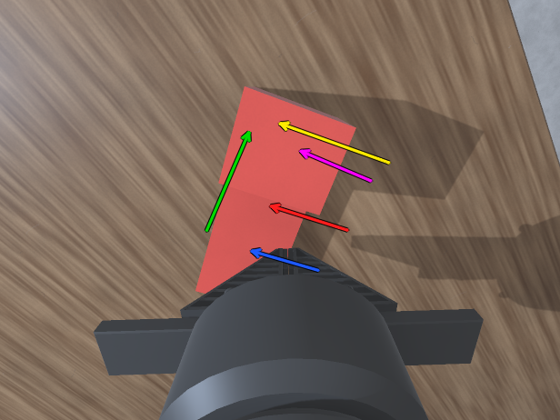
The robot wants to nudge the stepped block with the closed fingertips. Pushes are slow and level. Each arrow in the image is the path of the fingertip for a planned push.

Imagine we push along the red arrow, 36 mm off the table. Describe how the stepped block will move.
It slides along with almost no turn.
